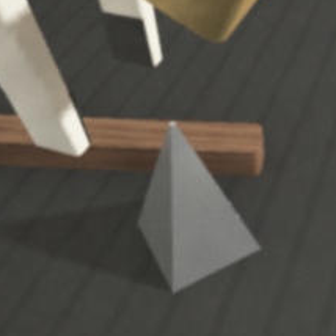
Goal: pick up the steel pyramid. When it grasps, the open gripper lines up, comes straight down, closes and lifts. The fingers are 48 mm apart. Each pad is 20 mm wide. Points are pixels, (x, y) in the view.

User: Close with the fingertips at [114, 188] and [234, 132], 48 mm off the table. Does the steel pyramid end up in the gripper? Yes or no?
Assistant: Yes
